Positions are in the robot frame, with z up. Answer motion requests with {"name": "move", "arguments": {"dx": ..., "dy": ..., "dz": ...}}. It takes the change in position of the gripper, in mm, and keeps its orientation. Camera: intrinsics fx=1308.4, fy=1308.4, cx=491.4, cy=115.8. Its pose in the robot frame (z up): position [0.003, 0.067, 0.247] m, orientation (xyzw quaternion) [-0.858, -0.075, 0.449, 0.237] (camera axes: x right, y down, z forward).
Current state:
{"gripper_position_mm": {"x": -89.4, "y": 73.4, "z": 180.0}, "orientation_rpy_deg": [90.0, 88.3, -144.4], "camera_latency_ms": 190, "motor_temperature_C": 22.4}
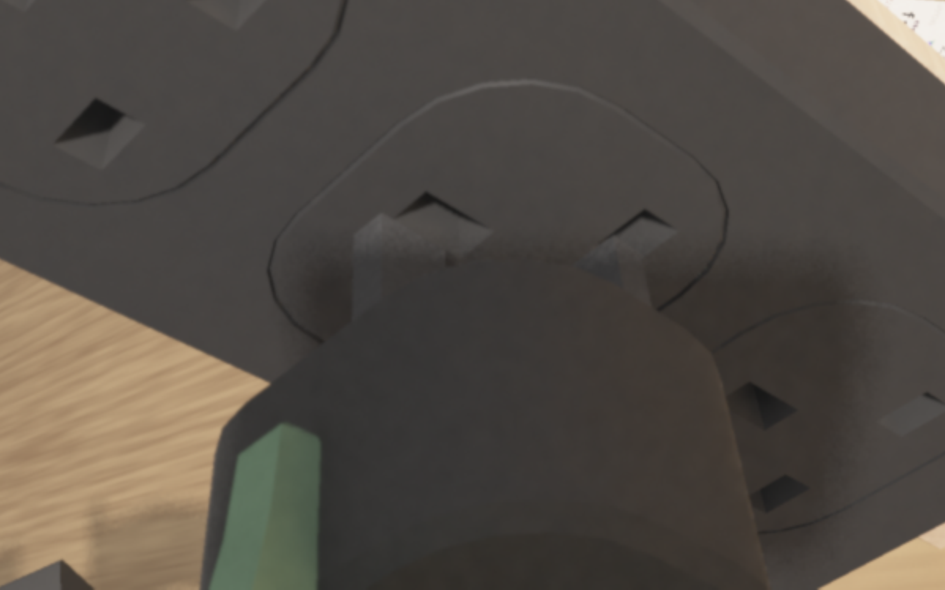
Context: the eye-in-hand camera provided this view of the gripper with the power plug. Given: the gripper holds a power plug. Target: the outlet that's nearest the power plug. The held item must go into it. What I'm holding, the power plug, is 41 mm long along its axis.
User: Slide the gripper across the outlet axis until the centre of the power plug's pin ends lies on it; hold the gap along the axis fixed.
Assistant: {"name": "move", "arguments": {"dx": -0.4, "dy": -0.3, "dz": -6.5}}
